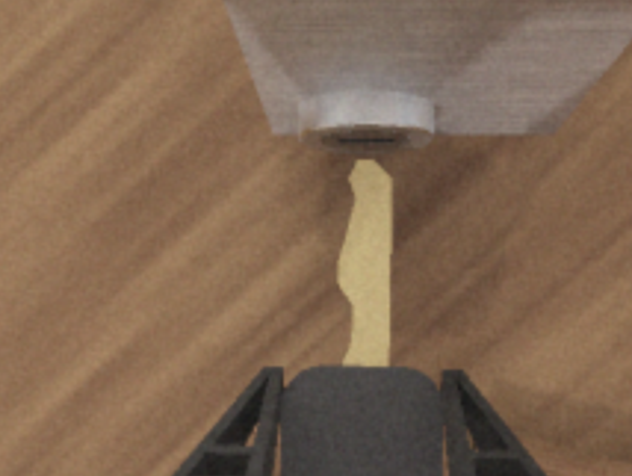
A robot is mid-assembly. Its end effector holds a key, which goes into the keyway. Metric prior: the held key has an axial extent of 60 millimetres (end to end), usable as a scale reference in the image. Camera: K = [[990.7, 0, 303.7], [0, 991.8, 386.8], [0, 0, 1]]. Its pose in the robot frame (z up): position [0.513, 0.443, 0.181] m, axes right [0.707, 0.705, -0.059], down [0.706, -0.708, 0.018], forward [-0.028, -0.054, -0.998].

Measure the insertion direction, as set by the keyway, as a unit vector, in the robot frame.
[-0.70, 0.72, 0.00]
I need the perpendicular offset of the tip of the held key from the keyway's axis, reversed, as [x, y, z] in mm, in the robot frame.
[0.0, 0.0, 0.0]
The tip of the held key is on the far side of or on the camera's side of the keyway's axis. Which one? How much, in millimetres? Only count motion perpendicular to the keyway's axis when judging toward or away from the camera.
0.0 mm
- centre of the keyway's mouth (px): (365, 140)
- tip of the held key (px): (365, 160)
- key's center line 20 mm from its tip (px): (363, 284)
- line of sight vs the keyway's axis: 77°
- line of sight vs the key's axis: 78°
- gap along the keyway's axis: 3.3 mm
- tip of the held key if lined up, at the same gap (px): (365, 160)
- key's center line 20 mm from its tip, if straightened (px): (363, 284)
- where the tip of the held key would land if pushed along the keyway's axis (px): (365, 140)
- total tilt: 0°
